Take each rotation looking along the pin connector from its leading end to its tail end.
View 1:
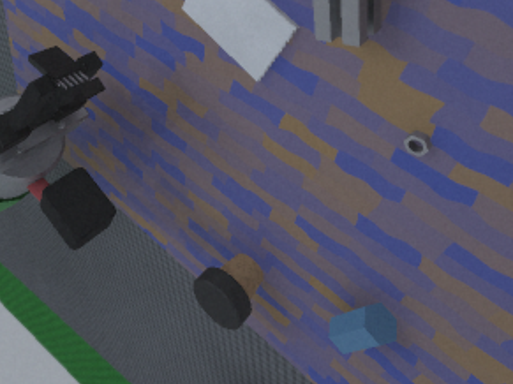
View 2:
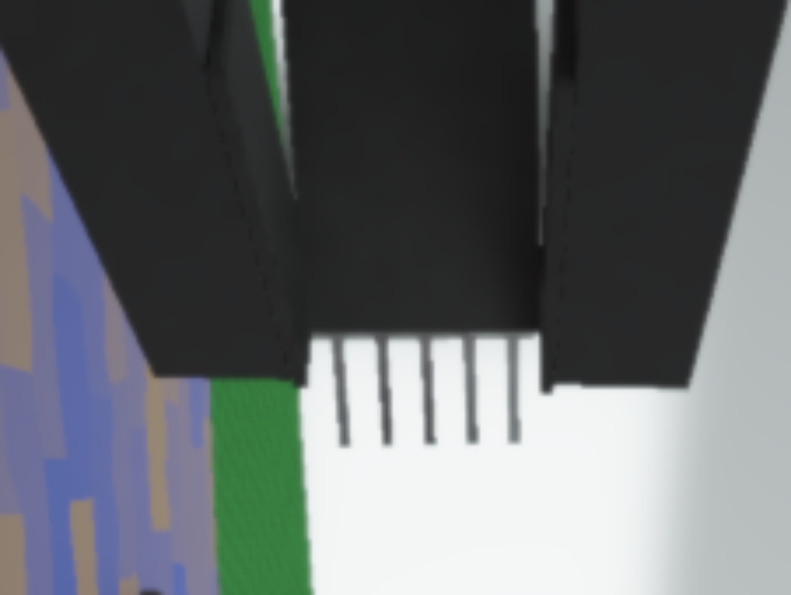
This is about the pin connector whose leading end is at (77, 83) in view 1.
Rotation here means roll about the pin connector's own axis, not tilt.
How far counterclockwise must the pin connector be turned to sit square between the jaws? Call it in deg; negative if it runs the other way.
5
